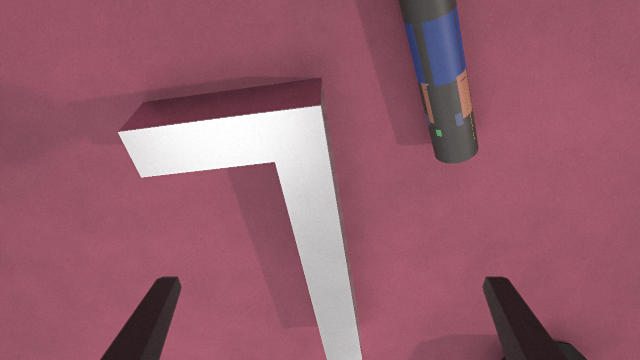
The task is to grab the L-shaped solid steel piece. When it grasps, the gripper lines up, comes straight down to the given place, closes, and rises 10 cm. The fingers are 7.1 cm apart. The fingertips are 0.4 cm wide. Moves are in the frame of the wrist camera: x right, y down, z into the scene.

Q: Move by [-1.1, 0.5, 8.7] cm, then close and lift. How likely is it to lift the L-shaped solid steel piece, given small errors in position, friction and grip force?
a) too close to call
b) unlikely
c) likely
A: c
